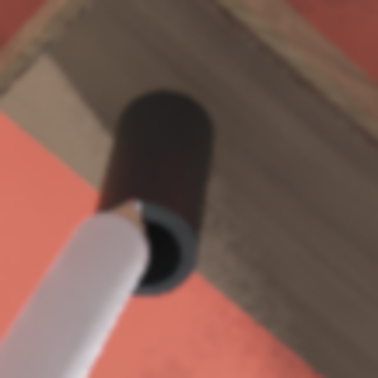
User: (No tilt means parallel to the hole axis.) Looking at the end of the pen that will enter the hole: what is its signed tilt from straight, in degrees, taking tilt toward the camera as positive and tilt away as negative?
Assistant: -6.9°

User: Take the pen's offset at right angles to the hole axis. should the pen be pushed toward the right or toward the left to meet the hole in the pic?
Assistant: toward the right

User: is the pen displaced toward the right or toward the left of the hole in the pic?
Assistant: toward the left

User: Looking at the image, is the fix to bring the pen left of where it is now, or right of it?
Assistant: The fix is to bring it right.

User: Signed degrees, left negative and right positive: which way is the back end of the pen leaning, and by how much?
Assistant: -7.9°

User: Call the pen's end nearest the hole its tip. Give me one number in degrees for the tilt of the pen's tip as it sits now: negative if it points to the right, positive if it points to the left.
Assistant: -7.9°

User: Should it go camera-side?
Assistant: No.

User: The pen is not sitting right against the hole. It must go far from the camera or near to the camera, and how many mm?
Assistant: Far from the camera, by 9.0 mm.
